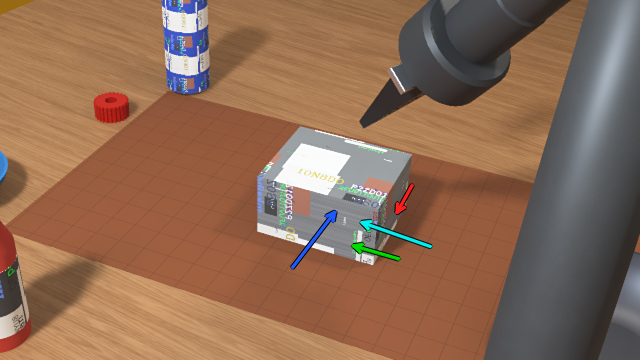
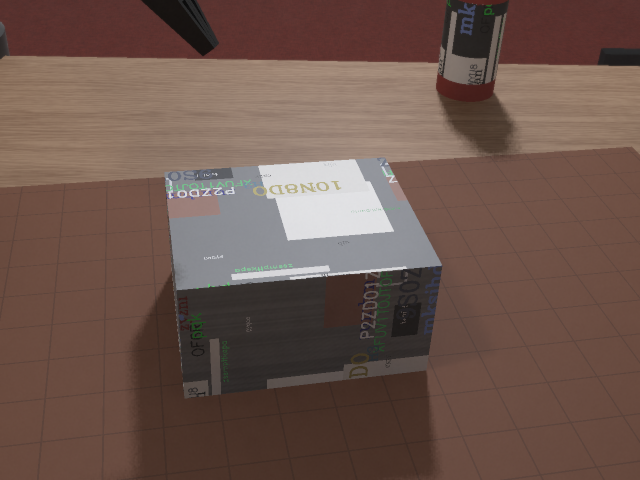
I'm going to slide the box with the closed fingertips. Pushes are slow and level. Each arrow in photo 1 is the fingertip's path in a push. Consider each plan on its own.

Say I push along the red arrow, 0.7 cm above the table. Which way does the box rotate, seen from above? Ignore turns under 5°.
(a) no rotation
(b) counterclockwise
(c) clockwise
c

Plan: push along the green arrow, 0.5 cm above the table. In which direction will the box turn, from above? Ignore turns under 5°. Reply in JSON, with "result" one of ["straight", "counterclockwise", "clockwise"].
{"result": "clockwise"}
